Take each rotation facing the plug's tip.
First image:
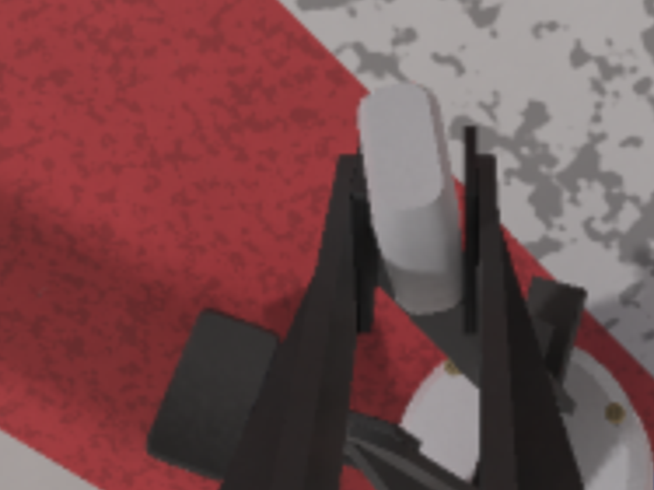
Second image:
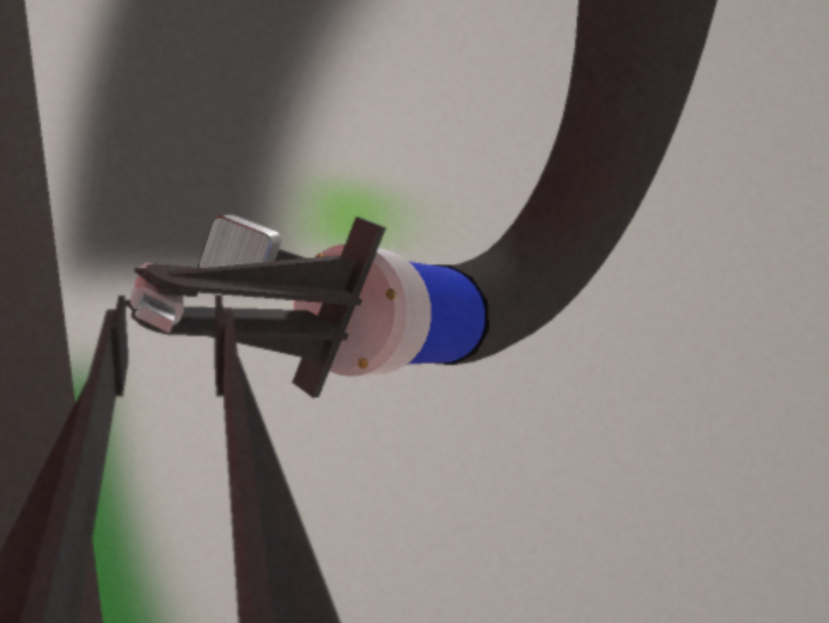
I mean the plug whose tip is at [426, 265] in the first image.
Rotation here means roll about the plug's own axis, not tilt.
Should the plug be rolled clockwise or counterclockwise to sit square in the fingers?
counterclockwise
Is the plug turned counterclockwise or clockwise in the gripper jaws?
clockwise
